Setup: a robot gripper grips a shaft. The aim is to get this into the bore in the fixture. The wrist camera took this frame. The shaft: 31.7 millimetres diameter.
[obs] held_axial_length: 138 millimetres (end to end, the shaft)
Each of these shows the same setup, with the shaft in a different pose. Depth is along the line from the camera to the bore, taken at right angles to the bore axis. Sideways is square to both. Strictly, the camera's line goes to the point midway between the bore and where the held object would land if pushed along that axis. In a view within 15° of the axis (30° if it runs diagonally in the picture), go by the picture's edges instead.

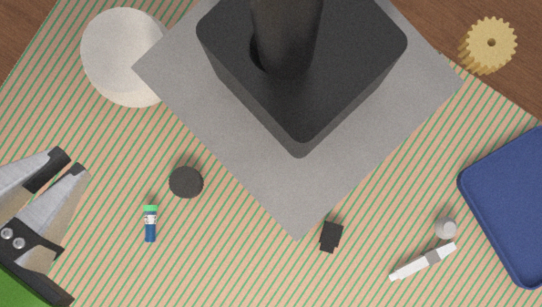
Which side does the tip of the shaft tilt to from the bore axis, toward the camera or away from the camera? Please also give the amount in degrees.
Away, 4°

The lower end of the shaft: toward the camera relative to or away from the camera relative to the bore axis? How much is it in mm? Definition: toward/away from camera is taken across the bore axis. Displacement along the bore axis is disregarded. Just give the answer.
Toward, 9.4 mm
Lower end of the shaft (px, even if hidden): (286, 53)
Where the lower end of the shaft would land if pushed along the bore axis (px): (286, 61)
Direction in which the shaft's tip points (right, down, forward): [-0.01, -0.08, 1.00]
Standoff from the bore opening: 11.4 mm

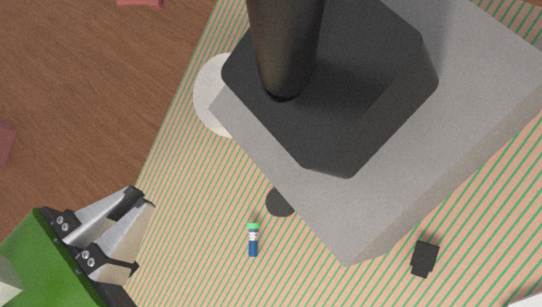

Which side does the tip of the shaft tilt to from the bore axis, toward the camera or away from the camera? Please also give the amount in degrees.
Away, 23°

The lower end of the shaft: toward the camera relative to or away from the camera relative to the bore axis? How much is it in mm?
Toward, 5.9 mm
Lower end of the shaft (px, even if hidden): (285, 71)
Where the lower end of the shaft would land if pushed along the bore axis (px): (293, 76)
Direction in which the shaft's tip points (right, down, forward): [-0.01, 0.01, 1.00]
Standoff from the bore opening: 9.5 mm

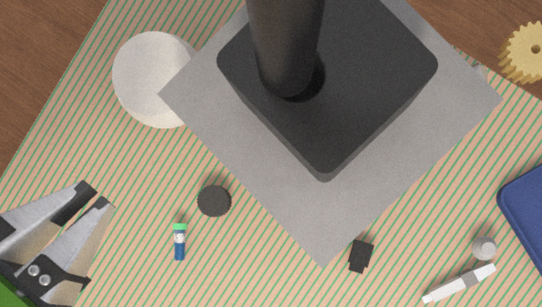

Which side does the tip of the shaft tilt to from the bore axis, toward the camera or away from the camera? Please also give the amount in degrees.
0°

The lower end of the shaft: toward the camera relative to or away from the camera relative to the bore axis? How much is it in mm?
Away, 1.7 mm
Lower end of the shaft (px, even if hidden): (285, 71)
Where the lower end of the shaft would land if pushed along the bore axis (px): (286, 73)
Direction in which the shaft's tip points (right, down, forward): [-0.01, 0.01, 1.00]
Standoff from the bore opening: 3.9 mm

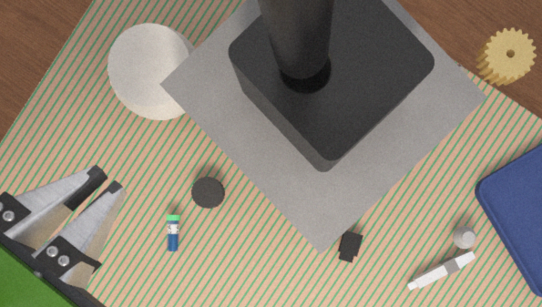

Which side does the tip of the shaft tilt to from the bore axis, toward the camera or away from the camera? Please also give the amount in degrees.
Away, 4°

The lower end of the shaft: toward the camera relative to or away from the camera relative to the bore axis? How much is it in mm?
Away, 1.5 mm
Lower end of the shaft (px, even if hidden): (301, 51)
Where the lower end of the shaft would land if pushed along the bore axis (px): (300, 63)
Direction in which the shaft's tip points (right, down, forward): [0.06, -0.09, 0.99]
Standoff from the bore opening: 18.2 mm

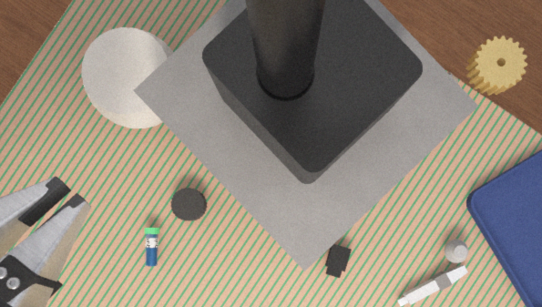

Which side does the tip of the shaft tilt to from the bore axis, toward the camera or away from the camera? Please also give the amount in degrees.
0°

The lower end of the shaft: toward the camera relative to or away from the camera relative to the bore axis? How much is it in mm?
0.0 mm
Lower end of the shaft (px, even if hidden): (285, 71)
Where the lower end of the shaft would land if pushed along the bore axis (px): (285, 72)
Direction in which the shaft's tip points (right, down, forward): [-0.01, 0.01, 1.00]
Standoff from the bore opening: 1.3 mm

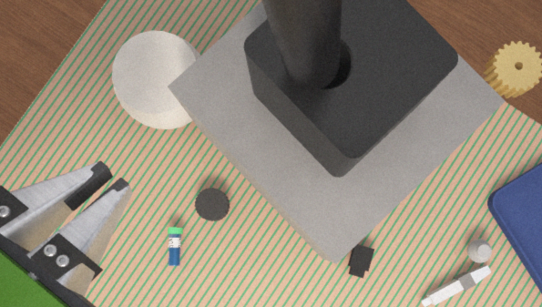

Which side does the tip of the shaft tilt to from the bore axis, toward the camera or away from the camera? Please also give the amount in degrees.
Away, 6°

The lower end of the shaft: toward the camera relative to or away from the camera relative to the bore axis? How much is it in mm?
Toward, 6.9 mm
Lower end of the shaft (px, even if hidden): (311, 64)
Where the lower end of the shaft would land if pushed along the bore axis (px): (311, 70)
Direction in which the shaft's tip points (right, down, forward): [0.11, -0.02, 0.99]
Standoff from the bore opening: 7.9 mm

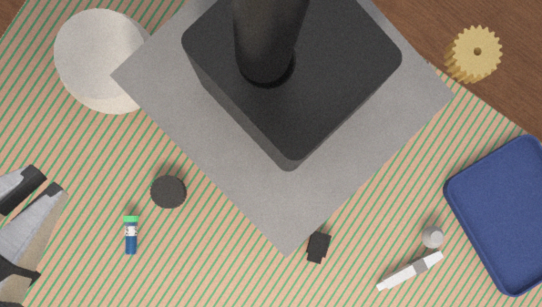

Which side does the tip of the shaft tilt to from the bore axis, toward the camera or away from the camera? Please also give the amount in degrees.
Away, 2°

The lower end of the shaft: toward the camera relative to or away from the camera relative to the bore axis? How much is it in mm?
Away, 1.3 mm
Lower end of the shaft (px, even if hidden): (262, 56)
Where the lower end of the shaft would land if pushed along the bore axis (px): (262, 56)
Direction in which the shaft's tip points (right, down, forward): [-0.12, -0.06, 0.99]
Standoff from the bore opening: 1.0 mm

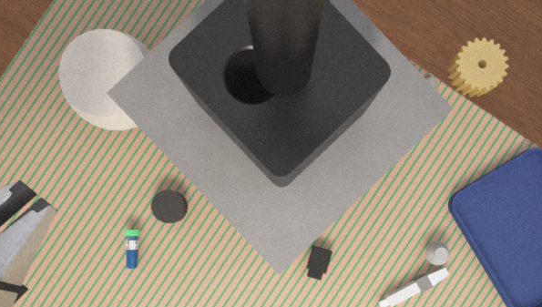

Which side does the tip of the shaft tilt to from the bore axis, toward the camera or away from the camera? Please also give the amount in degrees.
0°

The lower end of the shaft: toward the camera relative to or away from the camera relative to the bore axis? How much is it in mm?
Away, 1.0 mm
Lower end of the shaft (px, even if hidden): (284, 70)
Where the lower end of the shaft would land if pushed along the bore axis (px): (284, 70)
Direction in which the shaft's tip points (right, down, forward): [-0.02, 0.00, 1.00]
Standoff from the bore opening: 0.2 mm
